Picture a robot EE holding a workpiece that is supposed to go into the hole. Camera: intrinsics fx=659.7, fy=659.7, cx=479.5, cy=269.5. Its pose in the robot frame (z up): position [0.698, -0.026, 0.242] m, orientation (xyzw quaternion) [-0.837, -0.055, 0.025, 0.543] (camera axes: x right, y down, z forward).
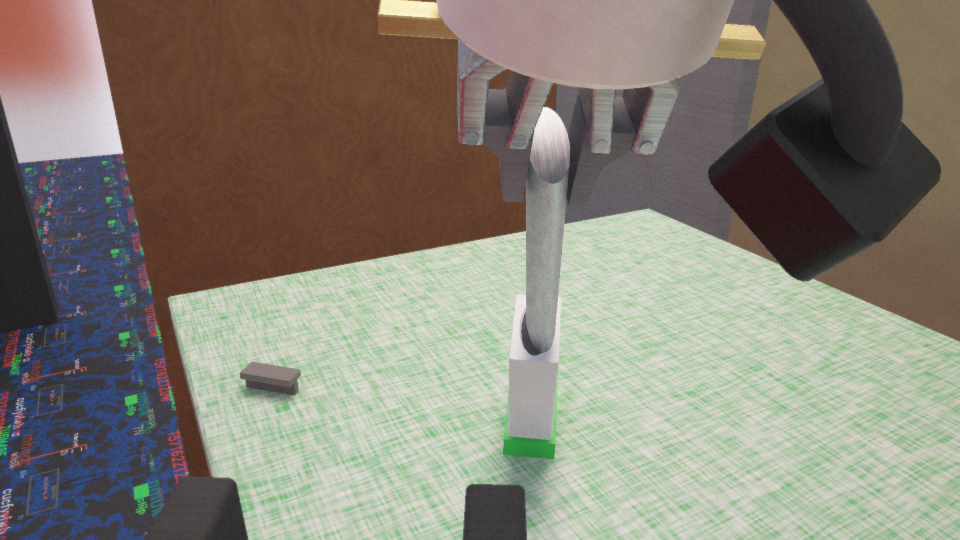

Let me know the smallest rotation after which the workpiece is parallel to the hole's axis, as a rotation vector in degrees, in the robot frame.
[-14, 0, 0]

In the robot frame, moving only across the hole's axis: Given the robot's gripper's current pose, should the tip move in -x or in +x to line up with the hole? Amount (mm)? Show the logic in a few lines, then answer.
Move right ≈ -1.8 mm, along [1.00, 0.01, 0.00]
Move away from the camera ≈ -0.3 mm, along [-0.01, 0.94, 0.34]
x: -1.8 × 1.0 + -0.3 × -0.01 = -1.8 mm
Answer: 1.8 mm -x

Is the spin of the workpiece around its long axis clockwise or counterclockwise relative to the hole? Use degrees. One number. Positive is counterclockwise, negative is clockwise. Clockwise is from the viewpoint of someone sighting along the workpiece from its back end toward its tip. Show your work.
Across its tip, its midline runs from [526, 321] to [554, 319]
Matched to the hole, that would run from [526, 319] to [554, 321]
So it's rolled about 9° counterclockwise
Answer: 9

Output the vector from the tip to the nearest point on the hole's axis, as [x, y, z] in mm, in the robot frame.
[-1.8, -0.3, -0.1]

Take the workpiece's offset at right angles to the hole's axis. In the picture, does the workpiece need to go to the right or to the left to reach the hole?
It needs to go to the left.

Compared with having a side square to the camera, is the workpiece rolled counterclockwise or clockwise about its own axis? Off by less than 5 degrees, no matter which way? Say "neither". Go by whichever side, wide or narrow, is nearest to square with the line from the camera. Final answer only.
counterclockwise

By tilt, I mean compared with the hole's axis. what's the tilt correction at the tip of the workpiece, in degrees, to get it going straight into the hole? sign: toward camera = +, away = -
+14°

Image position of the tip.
[540, 320]

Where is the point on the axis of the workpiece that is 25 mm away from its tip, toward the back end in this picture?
[541, 295]

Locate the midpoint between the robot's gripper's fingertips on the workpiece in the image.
[542, 183]

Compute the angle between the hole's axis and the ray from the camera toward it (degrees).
42

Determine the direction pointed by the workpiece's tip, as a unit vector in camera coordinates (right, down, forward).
[0.06, 0.53, 0.85]

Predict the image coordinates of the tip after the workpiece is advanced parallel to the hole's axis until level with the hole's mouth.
[540, 326]

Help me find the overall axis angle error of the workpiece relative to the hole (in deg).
14
